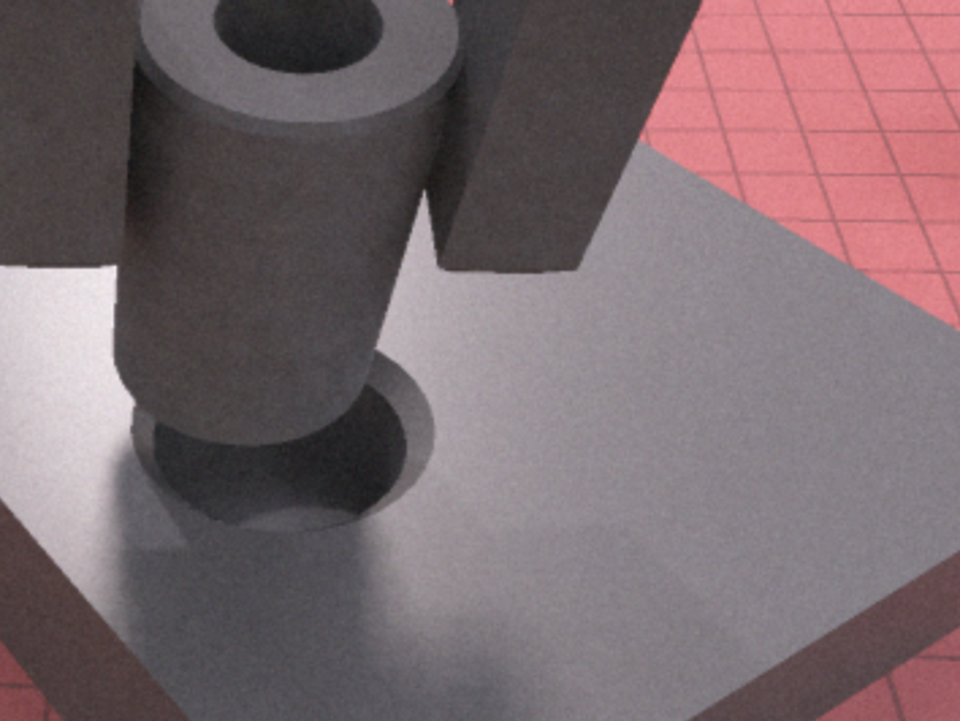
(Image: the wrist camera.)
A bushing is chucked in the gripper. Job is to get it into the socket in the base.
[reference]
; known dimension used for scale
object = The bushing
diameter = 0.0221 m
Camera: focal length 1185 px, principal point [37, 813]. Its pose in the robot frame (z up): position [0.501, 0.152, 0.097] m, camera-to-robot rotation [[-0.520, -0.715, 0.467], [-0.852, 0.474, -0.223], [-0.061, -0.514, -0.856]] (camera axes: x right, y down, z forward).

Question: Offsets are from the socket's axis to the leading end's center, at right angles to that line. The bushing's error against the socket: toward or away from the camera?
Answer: Away

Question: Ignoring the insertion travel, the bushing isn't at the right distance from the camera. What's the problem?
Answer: It's too far from the camera.

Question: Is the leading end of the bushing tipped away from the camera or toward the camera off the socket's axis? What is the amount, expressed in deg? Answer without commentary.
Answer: away, 4°

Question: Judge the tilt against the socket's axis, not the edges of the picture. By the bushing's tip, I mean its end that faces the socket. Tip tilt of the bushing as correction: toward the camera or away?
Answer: As correction, the tip should be tilted 4° toward the camera.

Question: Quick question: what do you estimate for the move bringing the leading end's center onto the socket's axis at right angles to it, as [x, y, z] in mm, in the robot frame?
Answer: [-4.4, -1.8, 0.0]

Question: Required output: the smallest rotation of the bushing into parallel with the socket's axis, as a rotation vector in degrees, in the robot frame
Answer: [0, 6, 0]

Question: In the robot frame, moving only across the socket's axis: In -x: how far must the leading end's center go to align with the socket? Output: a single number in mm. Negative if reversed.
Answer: 4.4

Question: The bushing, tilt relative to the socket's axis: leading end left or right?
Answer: left

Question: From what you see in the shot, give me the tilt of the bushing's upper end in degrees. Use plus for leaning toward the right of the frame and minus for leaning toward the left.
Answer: 4°
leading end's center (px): [240, 348]
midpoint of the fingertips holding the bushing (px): [269, 217]
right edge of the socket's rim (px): [411, 431]
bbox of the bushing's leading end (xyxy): [112, 260, 369, 444]
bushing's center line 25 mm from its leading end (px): [292, 53]
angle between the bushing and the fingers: 0°
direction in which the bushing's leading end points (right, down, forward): [0.01, 0.44, 0.90]
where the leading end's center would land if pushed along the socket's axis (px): [234, 403]
